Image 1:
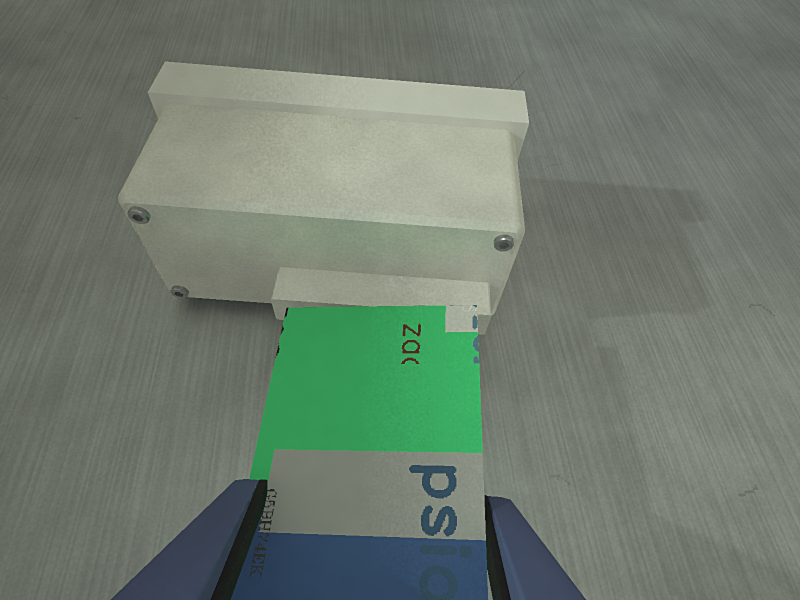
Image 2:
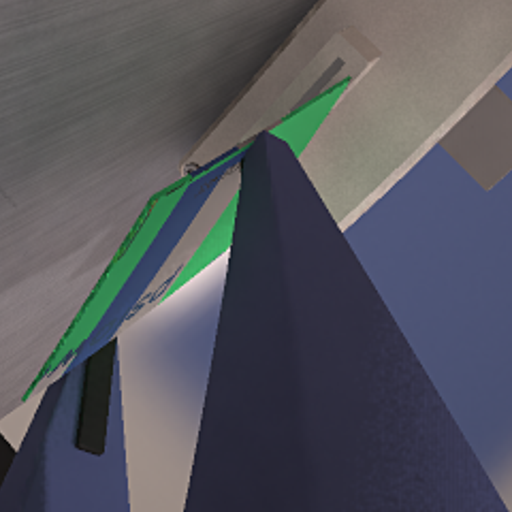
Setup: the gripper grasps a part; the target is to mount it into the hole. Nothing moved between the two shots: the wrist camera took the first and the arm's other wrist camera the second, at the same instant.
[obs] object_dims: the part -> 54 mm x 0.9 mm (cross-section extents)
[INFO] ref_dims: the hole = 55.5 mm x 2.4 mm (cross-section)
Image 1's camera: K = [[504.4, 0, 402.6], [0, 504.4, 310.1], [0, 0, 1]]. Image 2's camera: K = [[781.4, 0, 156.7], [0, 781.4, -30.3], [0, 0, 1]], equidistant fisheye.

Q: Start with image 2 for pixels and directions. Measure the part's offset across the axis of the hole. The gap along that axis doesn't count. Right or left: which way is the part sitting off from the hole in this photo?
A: right
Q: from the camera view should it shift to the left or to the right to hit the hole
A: to the left
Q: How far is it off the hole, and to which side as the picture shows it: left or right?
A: 6.8 mm to the right
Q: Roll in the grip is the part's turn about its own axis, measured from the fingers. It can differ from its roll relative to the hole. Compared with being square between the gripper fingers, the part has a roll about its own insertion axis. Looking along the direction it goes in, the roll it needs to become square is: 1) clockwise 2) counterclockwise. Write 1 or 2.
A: 1
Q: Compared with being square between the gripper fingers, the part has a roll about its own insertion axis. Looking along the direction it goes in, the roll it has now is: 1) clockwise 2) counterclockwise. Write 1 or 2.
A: 2
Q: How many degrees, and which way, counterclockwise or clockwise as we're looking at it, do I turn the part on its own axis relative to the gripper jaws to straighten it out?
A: 10 degrees clockwise
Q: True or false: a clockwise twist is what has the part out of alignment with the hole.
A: False
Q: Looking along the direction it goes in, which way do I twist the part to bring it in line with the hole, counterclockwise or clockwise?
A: Twist it 9° clockwise.
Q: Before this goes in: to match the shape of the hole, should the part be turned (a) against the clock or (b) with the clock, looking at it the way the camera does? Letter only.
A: b
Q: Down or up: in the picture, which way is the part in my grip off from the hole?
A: down
